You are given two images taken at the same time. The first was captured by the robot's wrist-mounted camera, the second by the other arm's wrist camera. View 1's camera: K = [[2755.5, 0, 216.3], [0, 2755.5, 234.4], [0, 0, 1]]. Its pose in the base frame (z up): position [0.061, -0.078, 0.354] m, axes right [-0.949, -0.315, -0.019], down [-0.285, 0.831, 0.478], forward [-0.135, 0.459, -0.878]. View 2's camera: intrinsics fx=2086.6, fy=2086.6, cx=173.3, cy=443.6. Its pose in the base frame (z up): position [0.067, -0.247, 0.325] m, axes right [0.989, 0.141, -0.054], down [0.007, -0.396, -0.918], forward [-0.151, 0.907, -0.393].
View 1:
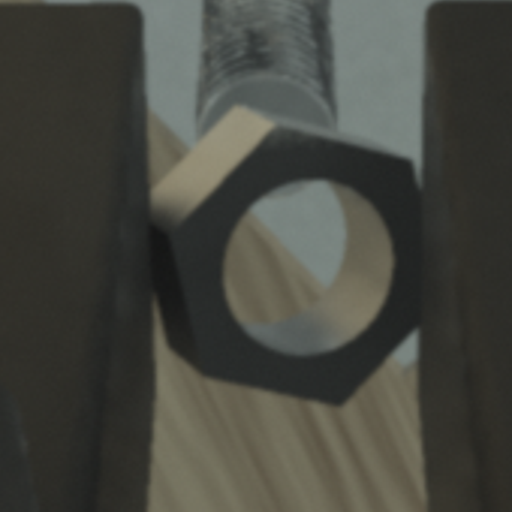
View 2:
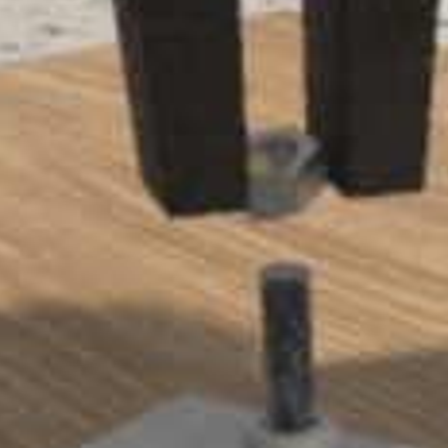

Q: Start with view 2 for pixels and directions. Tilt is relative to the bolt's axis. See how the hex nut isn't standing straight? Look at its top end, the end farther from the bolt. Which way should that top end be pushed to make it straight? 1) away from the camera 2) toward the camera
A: 1

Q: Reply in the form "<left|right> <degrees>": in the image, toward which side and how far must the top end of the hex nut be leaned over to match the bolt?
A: right 14

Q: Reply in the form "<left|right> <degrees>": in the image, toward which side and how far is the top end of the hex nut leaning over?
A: left 14

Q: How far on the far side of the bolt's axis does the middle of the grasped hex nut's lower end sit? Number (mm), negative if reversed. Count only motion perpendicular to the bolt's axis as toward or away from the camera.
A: 0.0

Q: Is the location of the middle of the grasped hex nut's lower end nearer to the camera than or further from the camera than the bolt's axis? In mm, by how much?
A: 0.0 mm
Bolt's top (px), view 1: (266, 138)
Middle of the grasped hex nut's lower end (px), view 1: (265, 241)
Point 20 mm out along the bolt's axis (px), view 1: (264, 396)
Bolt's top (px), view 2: (284, 269)
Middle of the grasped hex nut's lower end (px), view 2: (281, 192)
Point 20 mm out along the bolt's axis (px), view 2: (278, 90)
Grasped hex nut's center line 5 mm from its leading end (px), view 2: (268, 156)
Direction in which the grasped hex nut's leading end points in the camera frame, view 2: [0.31, 0.69, 0.66]
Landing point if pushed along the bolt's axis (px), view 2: (284, 269)
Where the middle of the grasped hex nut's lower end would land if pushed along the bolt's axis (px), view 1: (266, 138)
